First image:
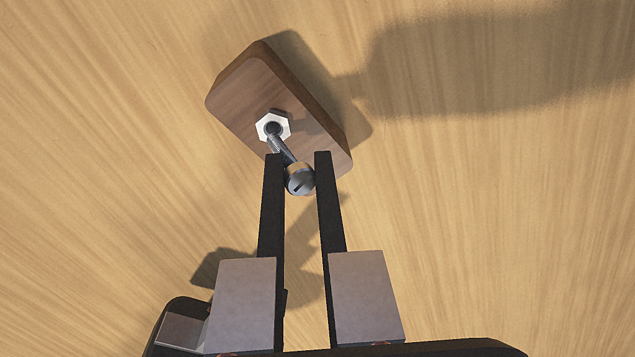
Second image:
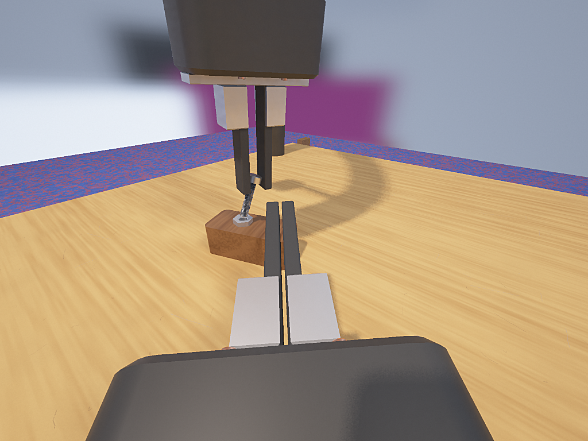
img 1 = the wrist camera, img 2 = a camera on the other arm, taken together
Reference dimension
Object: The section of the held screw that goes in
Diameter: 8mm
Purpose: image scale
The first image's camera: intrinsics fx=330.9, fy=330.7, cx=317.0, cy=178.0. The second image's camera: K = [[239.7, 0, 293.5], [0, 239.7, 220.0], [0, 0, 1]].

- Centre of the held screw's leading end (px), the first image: (273, 139)
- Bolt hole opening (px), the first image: (273, 129)
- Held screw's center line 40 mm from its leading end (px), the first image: (299, 179)
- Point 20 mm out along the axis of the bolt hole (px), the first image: (271, 148)
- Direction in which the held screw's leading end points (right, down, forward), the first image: [-0.40, -0.55, 0.73]
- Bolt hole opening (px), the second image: (242, 218)
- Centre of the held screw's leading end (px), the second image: (243, 216)
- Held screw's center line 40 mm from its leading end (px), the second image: (253, 178)
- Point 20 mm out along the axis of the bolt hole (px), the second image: (241, 200)
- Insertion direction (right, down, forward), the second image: [-0.02, 0.87, 0.49]
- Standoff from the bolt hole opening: 4.3 mm
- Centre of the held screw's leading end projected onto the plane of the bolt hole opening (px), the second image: (243, 219)
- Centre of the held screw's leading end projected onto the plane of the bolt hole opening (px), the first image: (273, 135)
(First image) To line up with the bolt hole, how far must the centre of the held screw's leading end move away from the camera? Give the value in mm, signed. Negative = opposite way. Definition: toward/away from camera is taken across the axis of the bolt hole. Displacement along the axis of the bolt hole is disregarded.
-3.6
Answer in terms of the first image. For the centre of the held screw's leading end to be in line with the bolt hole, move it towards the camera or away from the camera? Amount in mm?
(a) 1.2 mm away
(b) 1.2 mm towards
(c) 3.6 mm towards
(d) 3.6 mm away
c
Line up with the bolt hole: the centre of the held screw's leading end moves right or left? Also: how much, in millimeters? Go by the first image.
Left, 0.3 mm
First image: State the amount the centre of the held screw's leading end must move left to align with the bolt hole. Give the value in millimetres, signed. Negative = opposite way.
+0.3
